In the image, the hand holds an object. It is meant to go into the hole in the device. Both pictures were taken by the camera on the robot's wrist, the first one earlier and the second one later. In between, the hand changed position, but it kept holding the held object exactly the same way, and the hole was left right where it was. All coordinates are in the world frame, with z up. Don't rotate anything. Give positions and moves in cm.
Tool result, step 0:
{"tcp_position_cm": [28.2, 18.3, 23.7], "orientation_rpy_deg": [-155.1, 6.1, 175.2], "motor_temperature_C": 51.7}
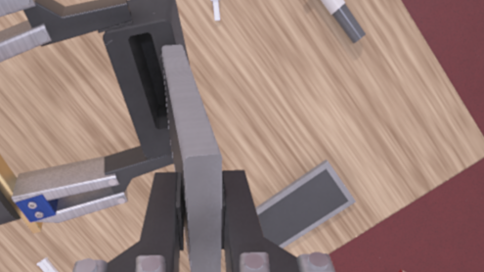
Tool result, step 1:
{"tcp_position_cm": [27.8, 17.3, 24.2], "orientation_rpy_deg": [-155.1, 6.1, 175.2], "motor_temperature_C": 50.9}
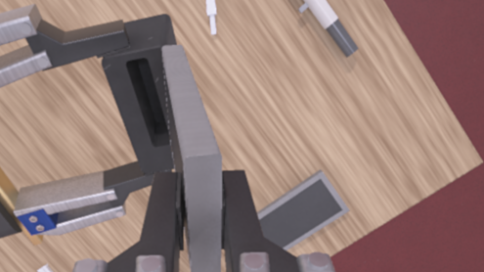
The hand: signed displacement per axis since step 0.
[-0.4, -1.0, 0.5]
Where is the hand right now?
[27.8, 17.3, 24.2]
